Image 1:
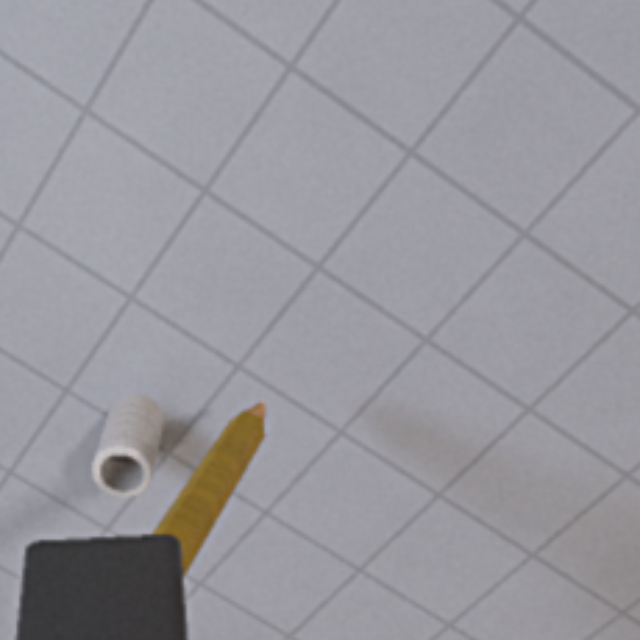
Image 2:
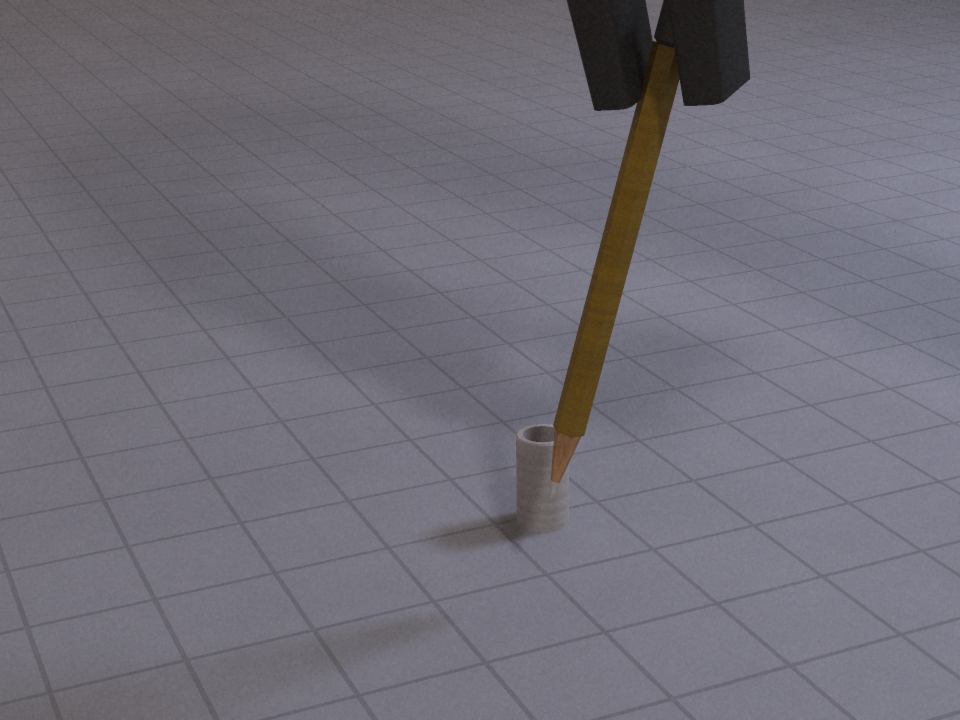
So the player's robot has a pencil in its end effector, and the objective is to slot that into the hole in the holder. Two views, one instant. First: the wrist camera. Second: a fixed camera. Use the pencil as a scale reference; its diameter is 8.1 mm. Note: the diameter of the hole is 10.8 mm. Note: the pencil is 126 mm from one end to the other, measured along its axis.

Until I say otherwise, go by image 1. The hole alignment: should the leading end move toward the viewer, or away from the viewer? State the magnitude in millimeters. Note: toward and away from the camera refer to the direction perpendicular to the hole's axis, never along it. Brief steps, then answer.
Image 1: leading end at [264, 401], hole at [121, 473]
Image 2: leading end at [551, 497], hole at [542, 434]
Let g be the gap along the axis, d the offset away from image 1's camera, and s the offset to the right in image 1
s ≈ 29.6 mm
In image 1 it looks -23.6 mm out along the axis: 0.57 g + 0.82 d - 0.09 s = -23.6
In image 2 it looks -15.6 mm out along the axis: 0.91 g + 0.25 d - 0.32 s = -15.6
Solving: g = 0.3 mm, d = -25.8 mm
Answer: 25.8 mm away
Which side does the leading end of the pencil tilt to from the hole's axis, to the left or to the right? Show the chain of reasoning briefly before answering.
Leading end at [264, 401]
50 mm back along its center line: [209, 489]
If it were straight, that would be at [256, 535]
The difference has a component of 55.7 px to the left
At about 5.56 px/mm, that's 55.7 / 5.56 = 10.0 mm
Its back end leans asin(10.0 / 50) = 12° that way, so its leading end points to the right
Answer: right
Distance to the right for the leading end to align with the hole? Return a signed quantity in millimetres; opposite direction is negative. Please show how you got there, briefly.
Leading end at [264, 401], hole at [121, 473]
Gap along the axis ≈ 0.3 mm
Pushed straight in, it lands at [264, 400]
Its miss has a component of 128.4 px to the right
Scale that way ≈ 4.34 px/mm
Offset = 128.4 / 4.34 = 29.6 mm
Answer: -29.6
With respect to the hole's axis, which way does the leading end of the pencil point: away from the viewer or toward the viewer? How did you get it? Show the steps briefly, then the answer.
Leading end at [264, 401]
50 mm back along its center line: [209, 489]
If it were straight, that would be at [256, 535]
The difference has a component of 32.7 px toward the viewer
At about 4.51 px/mm, that's 32.7 / 4.51 = 7.3 mm
Its back end leans asin(7.3 / 50) = 8° that way, so its leading end points away from the viewer
Answer: away
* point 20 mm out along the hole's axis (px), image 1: [108, 522]
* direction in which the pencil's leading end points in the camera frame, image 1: [0.33, -0.38, 0.87]
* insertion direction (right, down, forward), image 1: [0.15, -0.55, 0.82]
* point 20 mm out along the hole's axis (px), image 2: [542, 365]
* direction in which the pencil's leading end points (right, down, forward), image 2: [-0.22, 0.93, 0.30]
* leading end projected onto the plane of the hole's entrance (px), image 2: [551, 498]
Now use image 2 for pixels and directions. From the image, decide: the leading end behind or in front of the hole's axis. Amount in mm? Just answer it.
39.1 mm in front
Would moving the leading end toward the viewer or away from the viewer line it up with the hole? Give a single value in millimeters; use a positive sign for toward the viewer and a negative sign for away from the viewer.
-39.1
